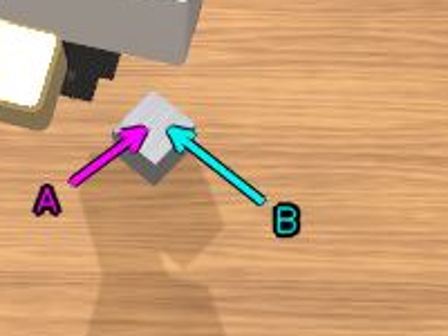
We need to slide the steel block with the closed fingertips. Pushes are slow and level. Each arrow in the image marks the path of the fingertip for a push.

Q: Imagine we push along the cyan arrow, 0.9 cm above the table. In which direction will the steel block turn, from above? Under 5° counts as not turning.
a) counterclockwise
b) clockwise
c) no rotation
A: a
